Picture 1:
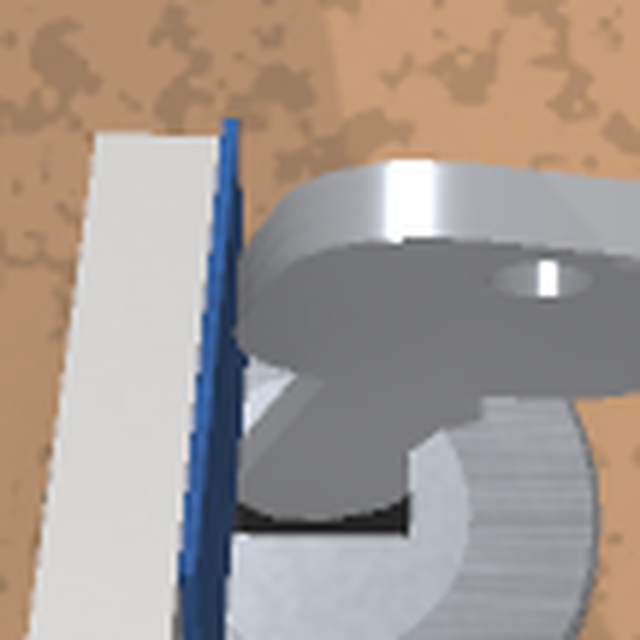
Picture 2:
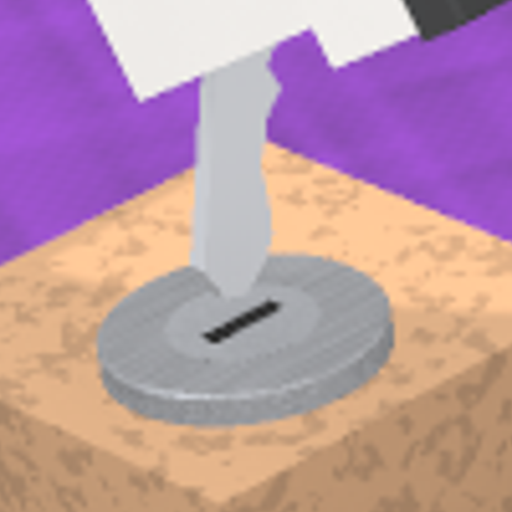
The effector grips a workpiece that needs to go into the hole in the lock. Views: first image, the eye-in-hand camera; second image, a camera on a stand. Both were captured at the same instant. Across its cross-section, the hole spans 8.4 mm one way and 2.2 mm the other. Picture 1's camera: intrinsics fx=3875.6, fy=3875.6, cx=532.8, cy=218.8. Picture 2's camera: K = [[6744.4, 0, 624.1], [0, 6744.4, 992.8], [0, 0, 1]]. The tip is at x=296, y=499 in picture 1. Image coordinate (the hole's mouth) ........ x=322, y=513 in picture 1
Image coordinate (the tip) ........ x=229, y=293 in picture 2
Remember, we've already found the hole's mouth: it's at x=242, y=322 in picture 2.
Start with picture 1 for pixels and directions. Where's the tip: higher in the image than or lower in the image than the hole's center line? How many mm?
0.2 mm lower

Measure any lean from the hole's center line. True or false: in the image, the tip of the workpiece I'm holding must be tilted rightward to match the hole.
True

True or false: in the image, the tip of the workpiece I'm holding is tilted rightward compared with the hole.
False
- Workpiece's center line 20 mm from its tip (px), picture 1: x=407, y=383
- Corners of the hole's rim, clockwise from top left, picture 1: x=235, y=489, x=411, y=492, x=410, y=538, x=234, y=534
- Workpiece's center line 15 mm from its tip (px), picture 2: x=239, y=132
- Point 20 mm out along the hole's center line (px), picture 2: x=212, y=123
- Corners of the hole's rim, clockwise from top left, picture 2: x=199, y=337, x=269, y=300, x=285, y=307, x=215, y=344
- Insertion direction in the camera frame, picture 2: [0.10, 0.82, 0.56]
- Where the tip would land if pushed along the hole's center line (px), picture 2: x=234, y=328
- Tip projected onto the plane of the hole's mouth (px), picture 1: x=298, y=517

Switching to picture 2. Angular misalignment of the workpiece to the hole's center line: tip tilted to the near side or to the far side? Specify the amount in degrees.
9 degrees to the near side

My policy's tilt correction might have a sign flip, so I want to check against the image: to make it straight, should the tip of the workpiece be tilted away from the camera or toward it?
The tip should be tilted away from the camera.
